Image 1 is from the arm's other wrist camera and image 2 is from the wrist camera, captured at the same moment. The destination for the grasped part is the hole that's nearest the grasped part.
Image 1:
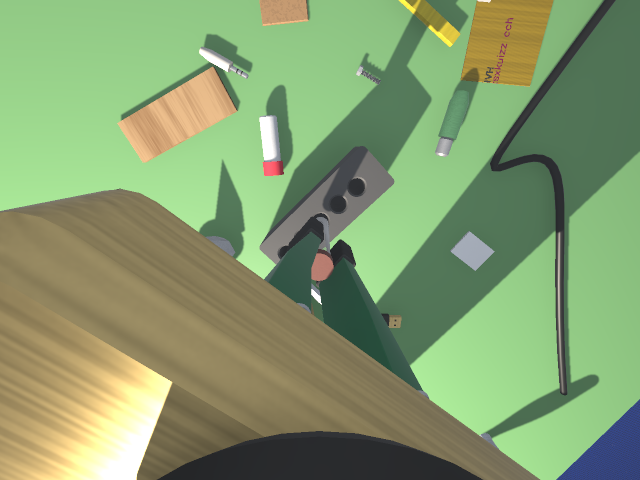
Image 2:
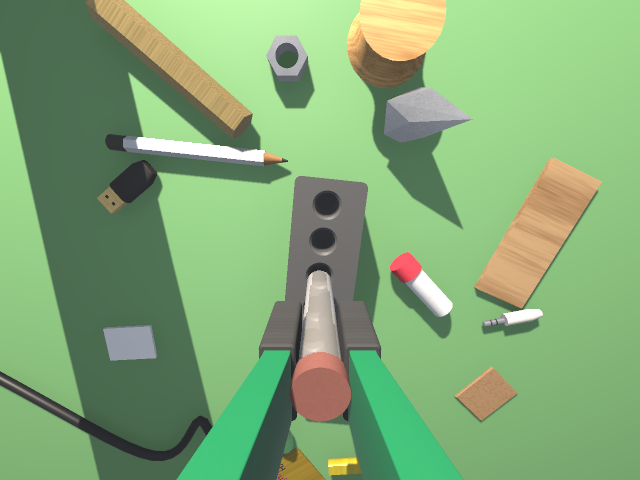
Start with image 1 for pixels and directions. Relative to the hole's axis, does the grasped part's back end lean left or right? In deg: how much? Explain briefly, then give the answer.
Tip at (320, 224)
50 mm back along its center line: (319, 247)
If it were straight, that would be at (320, 246)
The difference has a component of 0.9 px left
At about 1.77 px/mm, that's 0.9 / 1.77 = 0.5 mm
Its back end leans asin(0.5 / 50) = 1° that way, so its tip points right
=> 1 degree left
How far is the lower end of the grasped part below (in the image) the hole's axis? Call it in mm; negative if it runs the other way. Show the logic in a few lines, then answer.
Tip at (320, 224), hole at (320, 221)
Gap along the axis ≈ 8.4 mm
Pushed straight in, it lands at (320, 221)
Its miss has a component of 0.3 px down in the image
Scale that way ≈ 1.28 px/mm
Offset = 0.3 / 1.28 = 0.2 mm
=> 0.2
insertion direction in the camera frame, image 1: [0.00, -0.31, 0.95]
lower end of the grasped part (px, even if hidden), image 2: (319, 281)
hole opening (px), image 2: (319, 276)
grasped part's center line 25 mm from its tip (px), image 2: (319, 301)
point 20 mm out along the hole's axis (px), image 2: (319, 290)
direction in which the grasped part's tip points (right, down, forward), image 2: [-0.01, -0.19, 0.98]
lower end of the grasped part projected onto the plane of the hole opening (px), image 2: (319, 275)
